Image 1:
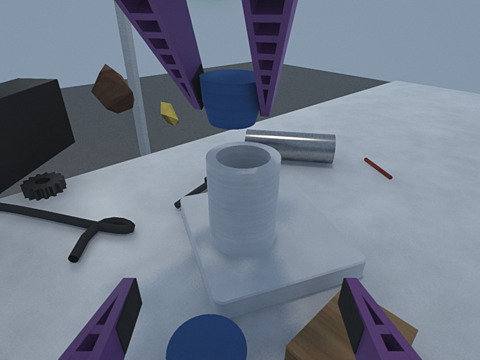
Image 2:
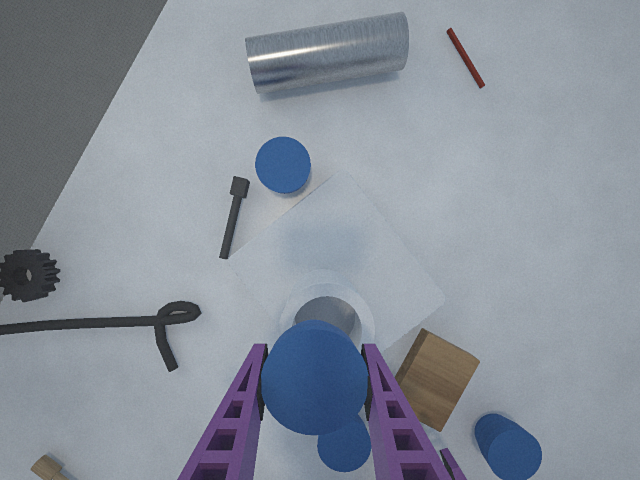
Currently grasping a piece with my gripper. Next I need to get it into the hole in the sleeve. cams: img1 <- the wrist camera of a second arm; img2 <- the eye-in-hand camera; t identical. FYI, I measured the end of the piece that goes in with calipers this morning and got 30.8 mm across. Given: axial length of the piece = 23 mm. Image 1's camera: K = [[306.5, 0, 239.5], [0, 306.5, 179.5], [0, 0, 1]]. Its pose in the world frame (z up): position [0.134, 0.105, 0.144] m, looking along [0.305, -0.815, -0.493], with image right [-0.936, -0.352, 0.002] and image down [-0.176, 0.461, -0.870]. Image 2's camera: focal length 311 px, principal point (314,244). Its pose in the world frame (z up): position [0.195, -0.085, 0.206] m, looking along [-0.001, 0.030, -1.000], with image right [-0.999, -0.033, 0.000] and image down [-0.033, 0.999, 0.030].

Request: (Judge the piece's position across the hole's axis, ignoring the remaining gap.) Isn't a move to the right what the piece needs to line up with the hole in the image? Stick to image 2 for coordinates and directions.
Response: Yes
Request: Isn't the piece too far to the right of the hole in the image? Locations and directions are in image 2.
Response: No
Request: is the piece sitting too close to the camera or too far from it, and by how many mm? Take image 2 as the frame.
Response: too far from the camera, 1.3 mm
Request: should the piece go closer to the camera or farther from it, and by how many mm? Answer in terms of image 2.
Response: closer to the camera, 1.3 mm
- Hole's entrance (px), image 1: (243,156)
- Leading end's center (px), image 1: (232,121)
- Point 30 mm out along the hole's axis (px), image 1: (243,103)
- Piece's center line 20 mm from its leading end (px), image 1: (232,82)
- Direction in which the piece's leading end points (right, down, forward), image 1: [-0.02, 0.86, 0.51]
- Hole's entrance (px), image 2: (326,331)
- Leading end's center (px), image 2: (313,352)
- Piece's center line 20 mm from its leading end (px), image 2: (314,377)
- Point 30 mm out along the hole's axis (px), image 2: (330,358)
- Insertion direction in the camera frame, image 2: [0.00, -0.03, 1.00]
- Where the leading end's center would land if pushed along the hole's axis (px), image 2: (313,334)
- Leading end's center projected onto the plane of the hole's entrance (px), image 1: (232,155)
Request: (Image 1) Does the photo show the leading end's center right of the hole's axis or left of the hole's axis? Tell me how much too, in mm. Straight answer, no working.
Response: Left, 6.1 mm
